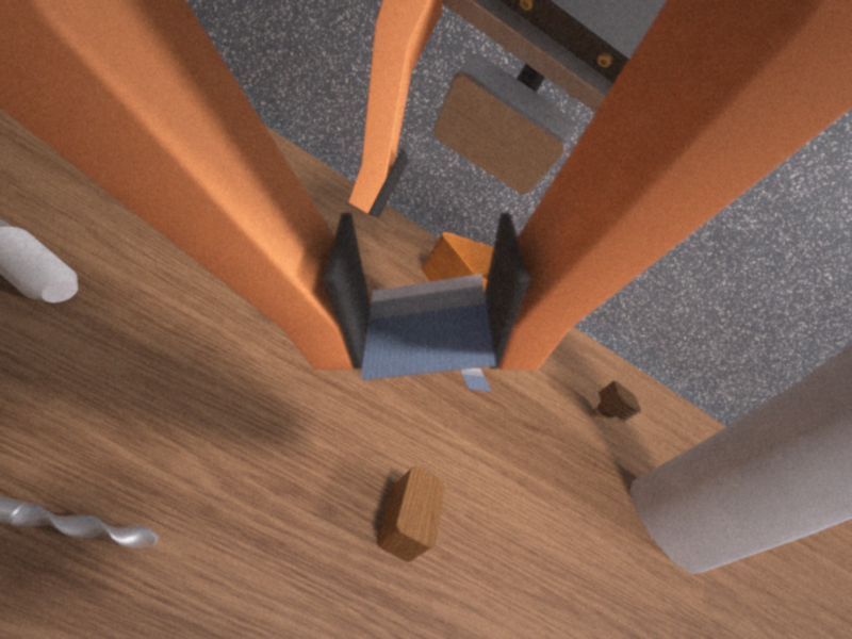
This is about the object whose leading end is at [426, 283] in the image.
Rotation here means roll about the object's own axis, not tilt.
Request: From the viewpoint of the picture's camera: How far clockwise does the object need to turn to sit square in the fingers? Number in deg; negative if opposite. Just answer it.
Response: 12
